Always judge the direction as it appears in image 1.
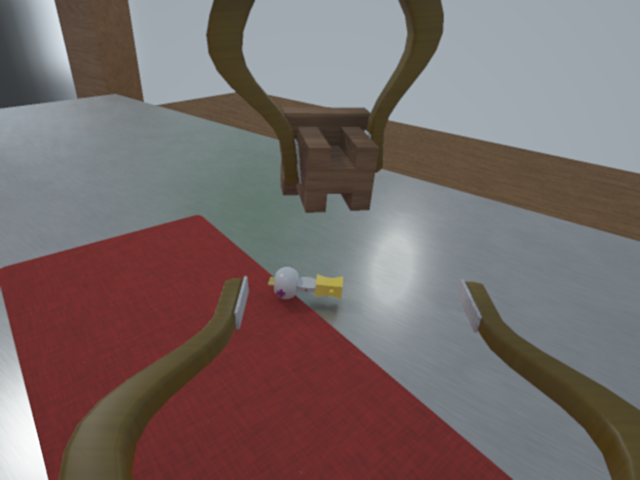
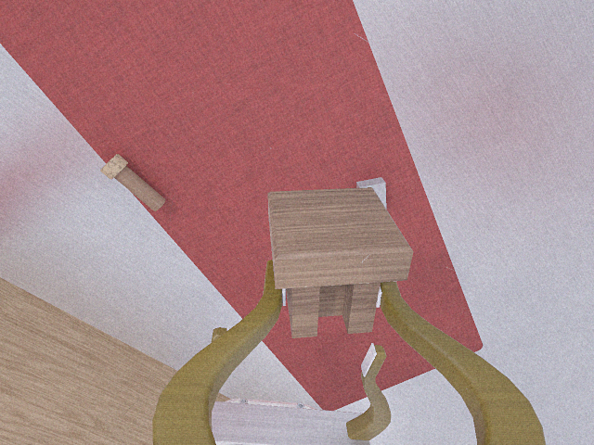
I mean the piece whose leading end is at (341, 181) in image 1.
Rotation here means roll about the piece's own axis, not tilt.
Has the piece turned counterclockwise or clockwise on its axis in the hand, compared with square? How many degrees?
7° clockwise

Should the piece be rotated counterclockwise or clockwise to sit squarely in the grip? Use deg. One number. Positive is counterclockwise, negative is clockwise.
7
